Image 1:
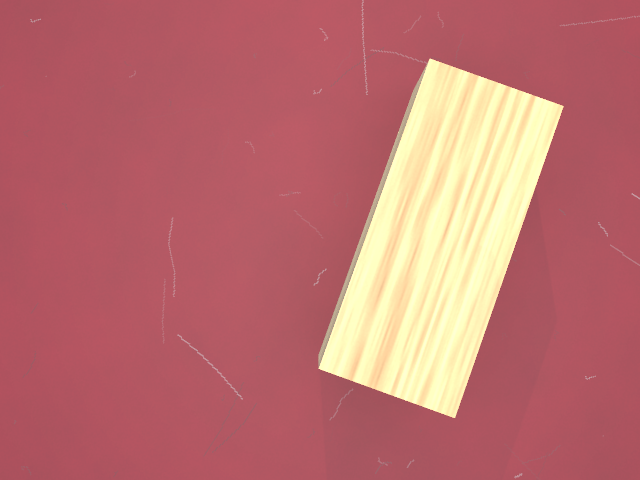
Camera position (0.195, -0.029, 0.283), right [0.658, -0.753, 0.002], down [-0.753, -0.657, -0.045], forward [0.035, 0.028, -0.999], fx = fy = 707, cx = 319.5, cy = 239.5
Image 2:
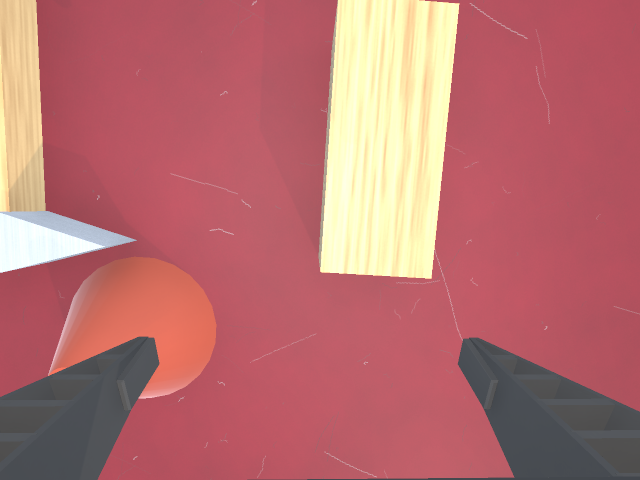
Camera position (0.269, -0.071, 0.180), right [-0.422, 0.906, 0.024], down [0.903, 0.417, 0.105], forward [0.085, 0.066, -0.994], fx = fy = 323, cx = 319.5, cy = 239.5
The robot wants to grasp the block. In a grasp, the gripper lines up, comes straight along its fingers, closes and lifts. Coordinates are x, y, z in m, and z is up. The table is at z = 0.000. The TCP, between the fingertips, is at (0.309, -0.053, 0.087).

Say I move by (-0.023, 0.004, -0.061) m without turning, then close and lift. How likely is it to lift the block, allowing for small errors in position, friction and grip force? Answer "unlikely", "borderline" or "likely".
likely

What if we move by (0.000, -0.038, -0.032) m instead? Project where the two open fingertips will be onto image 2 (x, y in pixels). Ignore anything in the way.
(104, 274) and (338, 276)

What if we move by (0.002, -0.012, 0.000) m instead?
(117, 341) and (422, 342)

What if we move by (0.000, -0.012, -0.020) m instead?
(152, 312) and (406, 313)

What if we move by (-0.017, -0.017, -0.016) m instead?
(153, 264) and (418, 266)
